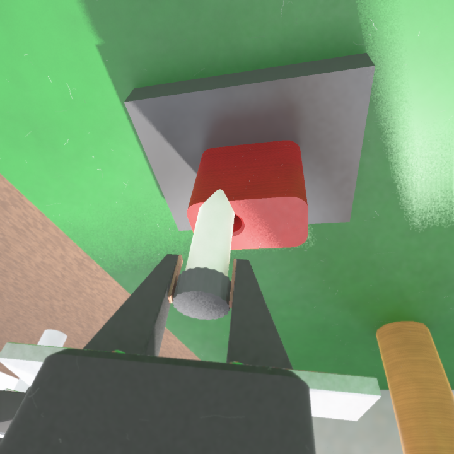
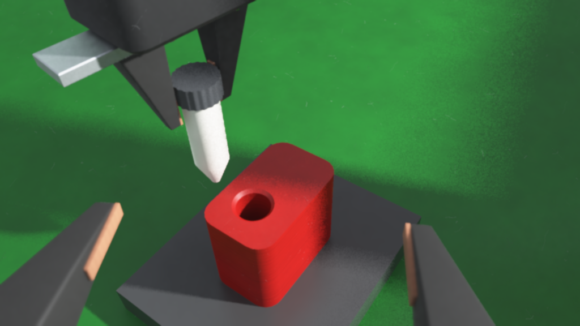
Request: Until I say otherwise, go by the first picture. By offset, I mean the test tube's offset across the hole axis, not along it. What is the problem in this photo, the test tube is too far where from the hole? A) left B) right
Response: A
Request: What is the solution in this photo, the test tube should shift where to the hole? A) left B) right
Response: B
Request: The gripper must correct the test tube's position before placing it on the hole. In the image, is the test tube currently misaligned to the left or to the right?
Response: To the left
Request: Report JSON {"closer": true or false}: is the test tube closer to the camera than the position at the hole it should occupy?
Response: {"closer": true}
